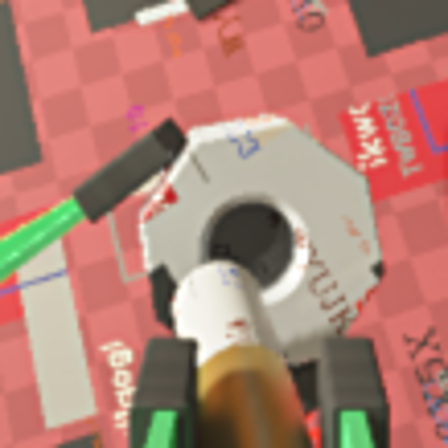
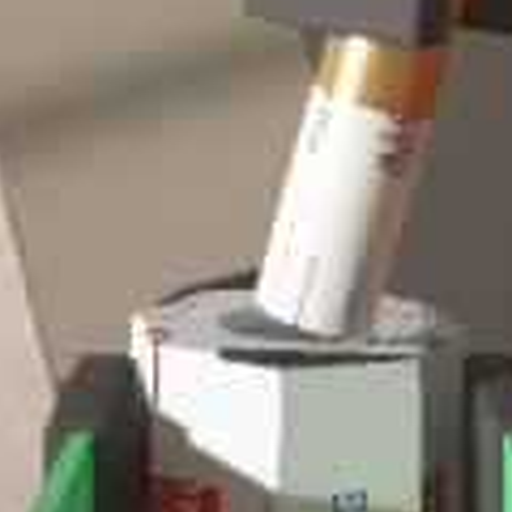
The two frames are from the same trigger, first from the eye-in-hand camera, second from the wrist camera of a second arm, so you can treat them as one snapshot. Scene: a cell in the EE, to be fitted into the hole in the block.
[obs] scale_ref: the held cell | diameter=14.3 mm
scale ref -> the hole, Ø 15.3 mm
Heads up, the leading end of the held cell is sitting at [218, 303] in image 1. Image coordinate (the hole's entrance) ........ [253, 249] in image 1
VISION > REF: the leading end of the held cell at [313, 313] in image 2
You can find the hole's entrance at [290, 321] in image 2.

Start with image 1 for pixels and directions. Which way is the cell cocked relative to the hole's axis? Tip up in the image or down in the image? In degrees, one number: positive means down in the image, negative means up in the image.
-15

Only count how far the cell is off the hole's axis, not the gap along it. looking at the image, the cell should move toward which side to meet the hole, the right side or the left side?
the right side

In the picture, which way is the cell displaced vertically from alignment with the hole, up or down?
Down

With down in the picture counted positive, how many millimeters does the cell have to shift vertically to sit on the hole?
-7.9 mm
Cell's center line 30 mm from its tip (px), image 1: [245, 409]
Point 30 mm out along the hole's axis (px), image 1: [270, 283]
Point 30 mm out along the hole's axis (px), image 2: [293, 80]
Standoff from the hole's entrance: 3.1 mm
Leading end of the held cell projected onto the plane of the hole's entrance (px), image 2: [313, 341]
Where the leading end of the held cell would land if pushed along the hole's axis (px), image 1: [217, 299]

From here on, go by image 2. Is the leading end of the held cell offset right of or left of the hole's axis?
Right

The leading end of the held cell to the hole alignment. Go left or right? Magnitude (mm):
Left, 2.7 mm
